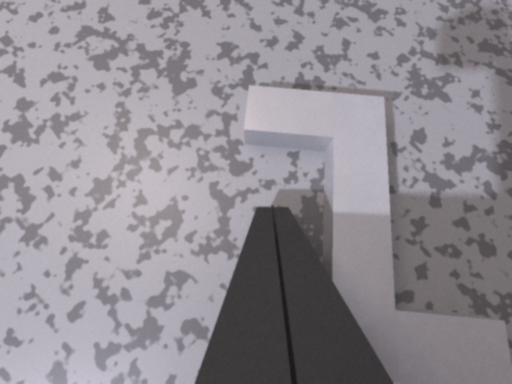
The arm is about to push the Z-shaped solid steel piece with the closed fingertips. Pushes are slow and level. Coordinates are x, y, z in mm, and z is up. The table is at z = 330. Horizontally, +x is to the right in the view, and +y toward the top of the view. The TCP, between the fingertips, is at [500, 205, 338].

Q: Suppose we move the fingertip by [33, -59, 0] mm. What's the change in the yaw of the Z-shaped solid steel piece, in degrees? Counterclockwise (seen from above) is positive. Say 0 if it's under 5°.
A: 11
